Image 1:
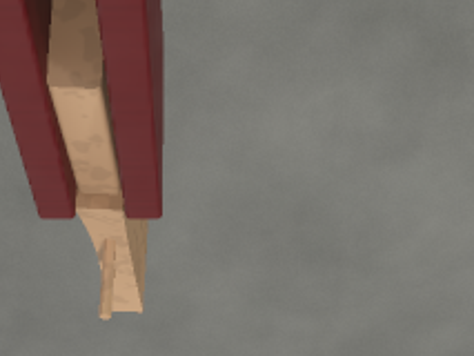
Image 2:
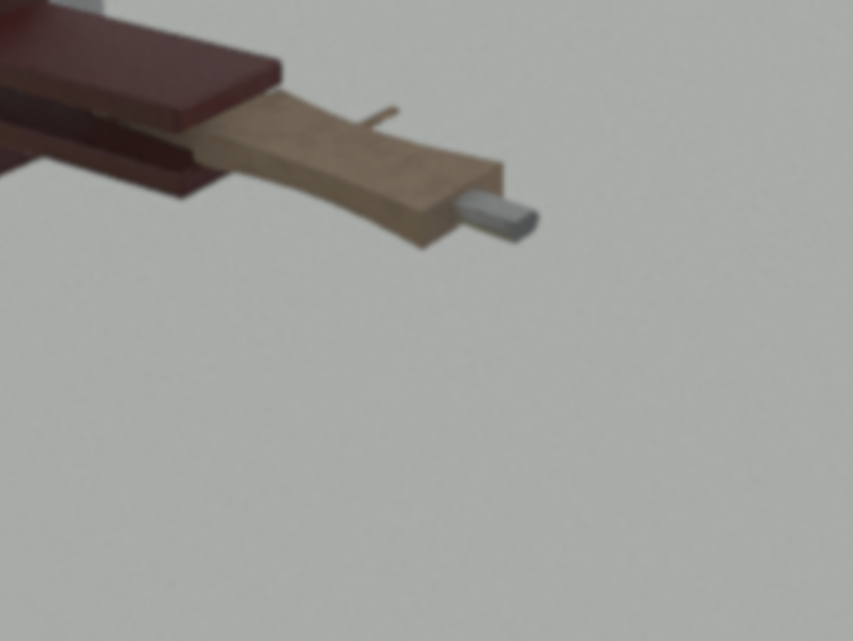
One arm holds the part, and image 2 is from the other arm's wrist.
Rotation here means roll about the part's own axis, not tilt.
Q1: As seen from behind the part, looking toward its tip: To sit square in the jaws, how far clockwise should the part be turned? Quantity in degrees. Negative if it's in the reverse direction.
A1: -3
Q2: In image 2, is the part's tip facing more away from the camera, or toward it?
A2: Toward
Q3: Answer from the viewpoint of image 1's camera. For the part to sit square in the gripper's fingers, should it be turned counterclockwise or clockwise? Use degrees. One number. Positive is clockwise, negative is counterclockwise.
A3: -3
